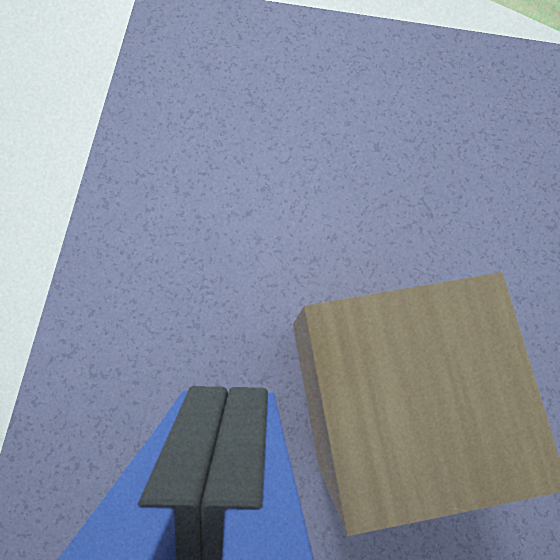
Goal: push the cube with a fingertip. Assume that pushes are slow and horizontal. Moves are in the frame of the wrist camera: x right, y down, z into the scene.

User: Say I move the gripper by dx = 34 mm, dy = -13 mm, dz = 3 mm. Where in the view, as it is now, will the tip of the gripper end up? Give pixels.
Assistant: (368, 368)

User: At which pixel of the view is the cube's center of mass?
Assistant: (395, 385)

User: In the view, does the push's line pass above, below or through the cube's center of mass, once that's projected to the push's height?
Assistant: Above it

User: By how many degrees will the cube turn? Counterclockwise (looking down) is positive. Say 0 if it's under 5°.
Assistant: -8

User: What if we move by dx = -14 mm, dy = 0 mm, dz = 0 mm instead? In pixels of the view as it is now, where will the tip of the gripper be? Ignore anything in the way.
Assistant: (171, 425)

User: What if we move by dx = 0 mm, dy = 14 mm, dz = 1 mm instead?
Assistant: (229, 480)

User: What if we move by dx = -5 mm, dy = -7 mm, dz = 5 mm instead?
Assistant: (209, 388)
